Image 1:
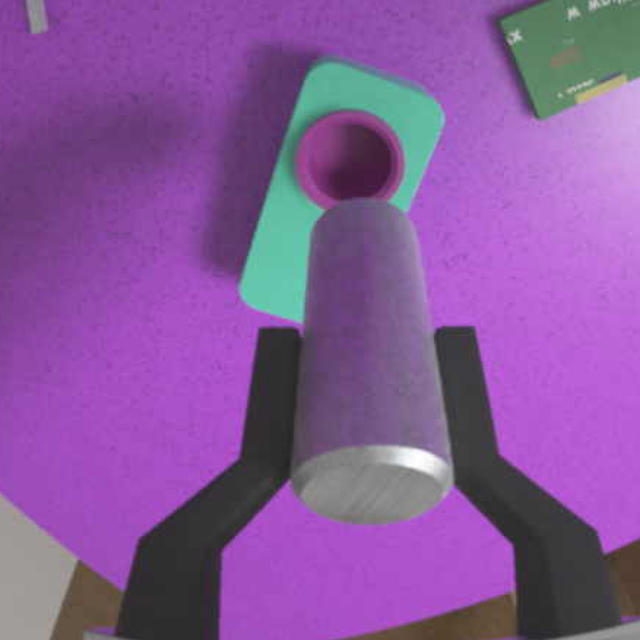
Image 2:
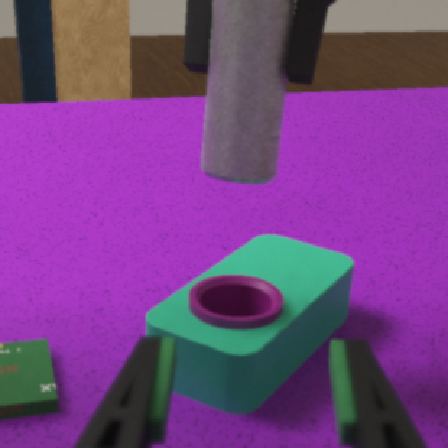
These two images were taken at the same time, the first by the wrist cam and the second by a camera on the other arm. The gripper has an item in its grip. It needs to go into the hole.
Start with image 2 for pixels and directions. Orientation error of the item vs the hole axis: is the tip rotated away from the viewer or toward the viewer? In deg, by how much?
11 degrees toward
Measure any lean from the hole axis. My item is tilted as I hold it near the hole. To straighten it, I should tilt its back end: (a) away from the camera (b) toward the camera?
b
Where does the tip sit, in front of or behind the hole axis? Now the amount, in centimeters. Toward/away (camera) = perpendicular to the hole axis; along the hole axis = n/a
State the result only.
0.6 cm behind
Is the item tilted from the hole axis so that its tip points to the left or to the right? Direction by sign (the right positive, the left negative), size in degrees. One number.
-2
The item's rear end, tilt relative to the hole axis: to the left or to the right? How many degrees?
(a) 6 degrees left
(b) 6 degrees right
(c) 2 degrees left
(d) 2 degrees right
d
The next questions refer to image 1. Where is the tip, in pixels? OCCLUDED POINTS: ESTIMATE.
x=363, y=238
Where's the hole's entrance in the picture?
x=350, y=165
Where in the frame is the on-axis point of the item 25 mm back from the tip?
x=365, y=304
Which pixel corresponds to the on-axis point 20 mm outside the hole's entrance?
x=351, y=185
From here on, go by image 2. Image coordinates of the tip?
x=238, y=177
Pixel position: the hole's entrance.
x=236, y=296
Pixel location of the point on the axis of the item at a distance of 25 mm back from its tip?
x=244, y=107
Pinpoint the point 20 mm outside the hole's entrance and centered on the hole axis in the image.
x=238, y=249
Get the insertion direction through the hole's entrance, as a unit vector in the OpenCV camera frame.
[-0.06, 0.84, 0.53]
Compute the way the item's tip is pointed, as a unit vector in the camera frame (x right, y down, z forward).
[-0.10, 0.93, 0.35]
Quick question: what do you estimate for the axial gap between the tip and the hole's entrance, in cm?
4.6
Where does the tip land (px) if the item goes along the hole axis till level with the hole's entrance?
x=232, y=288
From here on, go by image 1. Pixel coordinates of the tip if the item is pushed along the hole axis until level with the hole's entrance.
x=357, y=180
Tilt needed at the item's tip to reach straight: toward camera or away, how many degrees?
Away, 11°
